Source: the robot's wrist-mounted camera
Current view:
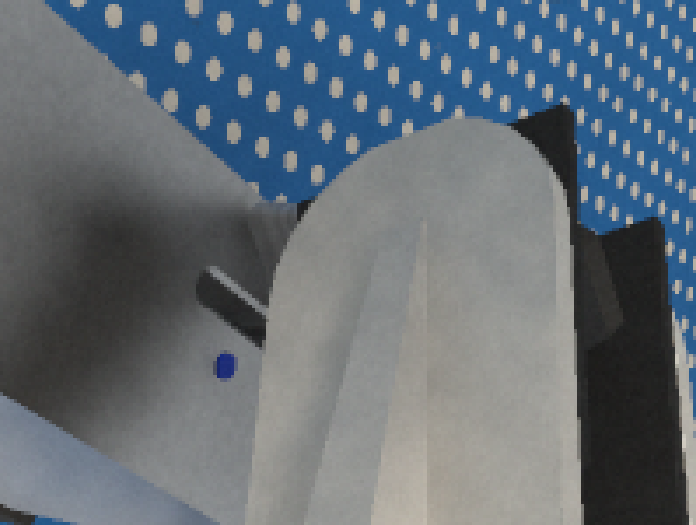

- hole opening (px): (243, 312)
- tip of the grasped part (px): (274, 265)
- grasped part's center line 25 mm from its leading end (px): (549, 282)
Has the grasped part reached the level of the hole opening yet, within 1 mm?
yes
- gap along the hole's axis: 1 mm
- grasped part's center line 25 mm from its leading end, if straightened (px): (567, 293)
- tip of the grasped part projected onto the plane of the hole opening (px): (264, 264)
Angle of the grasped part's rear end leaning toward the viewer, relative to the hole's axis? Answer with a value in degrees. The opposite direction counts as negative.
5.3
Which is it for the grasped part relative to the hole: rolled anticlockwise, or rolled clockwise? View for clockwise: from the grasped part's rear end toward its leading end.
clockwise
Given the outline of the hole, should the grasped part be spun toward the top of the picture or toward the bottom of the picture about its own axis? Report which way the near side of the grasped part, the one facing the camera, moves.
down
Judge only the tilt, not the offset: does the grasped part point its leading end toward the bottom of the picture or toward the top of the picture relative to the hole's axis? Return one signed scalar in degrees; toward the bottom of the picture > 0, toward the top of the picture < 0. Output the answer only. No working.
1.3
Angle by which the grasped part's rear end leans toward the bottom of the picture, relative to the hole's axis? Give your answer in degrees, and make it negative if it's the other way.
-1.3
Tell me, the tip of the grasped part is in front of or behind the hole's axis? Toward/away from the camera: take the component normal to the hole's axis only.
behind
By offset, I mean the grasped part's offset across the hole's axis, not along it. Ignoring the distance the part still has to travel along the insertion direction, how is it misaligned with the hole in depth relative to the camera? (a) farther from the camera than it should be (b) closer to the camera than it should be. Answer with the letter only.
a
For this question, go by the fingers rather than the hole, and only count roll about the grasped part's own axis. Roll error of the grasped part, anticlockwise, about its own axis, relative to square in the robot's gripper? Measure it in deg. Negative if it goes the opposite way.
-26.8
